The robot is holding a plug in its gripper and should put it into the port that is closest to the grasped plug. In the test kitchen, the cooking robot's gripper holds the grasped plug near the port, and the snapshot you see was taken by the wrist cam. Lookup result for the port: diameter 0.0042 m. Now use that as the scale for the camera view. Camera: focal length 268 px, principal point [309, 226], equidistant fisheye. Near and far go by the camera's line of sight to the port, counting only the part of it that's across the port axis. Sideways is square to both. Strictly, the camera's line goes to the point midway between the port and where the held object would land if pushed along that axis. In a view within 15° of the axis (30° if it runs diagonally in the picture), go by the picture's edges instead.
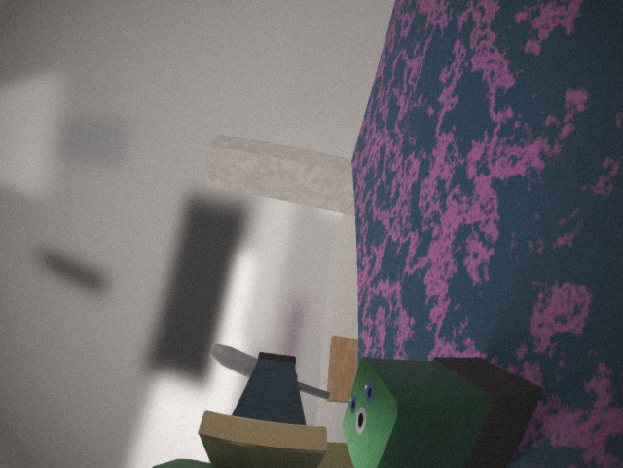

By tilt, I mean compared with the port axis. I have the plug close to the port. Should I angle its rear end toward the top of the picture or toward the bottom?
Bottom
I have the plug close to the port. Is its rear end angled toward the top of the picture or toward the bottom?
Top
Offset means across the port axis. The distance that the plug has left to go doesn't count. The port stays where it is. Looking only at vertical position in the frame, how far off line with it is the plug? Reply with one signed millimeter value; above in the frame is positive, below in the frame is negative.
+3.0 mm
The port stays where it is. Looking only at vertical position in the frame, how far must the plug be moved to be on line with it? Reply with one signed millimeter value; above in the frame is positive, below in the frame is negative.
-3.0 mm
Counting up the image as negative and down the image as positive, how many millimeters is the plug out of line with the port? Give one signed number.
-3.0 mm
